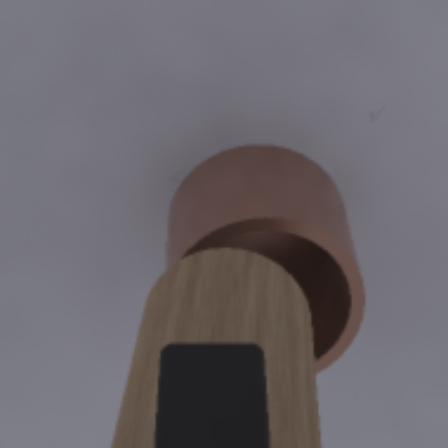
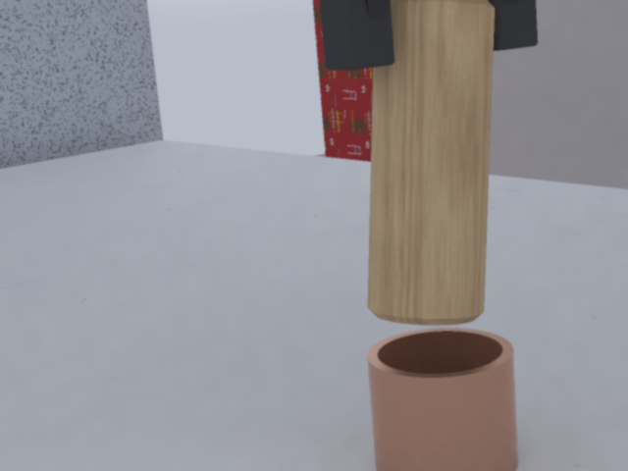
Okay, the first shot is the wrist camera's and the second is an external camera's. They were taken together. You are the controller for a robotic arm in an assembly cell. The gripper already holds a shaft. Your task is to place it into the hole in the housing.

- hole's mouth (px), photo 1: [265, 305]
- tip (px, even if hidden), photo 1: [227, 322]
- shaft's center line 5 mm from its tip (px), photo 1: [225, 338]
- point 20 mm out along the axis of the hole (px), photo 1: [274, 393]
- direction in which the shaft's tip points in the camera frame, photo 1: [0.04, -0.31, 0.95]
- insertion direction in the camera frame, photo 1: [-0.02, -0.45, 0.89]
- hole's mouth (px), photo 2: [439, 351]
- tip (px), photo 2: [425, 316]
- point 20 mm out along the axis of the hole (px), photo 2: [433, 249]
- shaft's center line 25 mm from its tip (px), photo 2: [428, 186]
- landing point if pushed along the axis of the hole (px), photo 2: [426, 343]
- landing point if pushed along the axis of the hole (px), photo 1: [225, 300]
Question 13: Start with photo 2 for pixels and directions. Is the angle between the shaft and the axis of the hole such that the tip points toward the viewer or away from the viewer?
toward
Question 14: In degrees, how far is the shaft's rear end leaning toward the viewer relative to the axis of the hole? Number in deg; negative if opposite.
-8
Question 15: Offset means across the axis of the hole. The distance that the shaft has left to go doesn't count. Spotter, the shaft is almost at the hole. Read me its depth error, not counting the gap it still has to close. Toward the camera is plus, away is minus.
-5.0 mm
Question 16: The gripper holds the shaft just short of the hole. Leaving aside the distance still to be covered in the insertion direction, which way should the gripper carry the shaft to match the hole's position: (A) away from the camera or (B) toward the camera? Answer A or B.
B
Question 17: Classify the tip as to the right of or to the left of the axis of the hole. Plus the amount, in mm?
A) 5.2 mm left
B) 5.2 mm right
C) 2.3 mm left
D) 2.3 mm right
C
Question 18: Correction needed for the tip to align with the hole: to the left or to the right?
right
